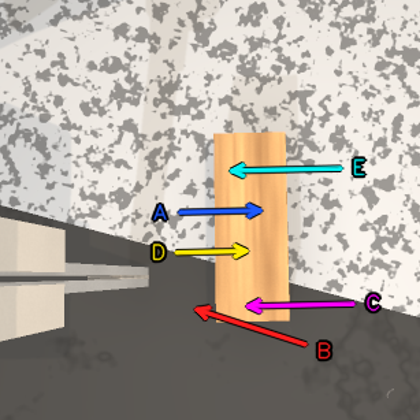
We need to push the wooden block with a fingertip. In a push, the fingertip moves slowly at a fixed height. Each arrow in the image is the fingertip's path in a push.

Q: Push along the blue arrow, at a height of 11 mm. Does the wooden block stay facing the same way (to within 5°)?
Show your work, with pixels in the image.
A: The push goes from (180, 212) to (259, 210).
In the image, it goes mostly right.
The center of mass is at (253, 229).
The push's line passes above the center of mass.
Pushing right, above the center of mass, turns it clockwise.
Answer: No
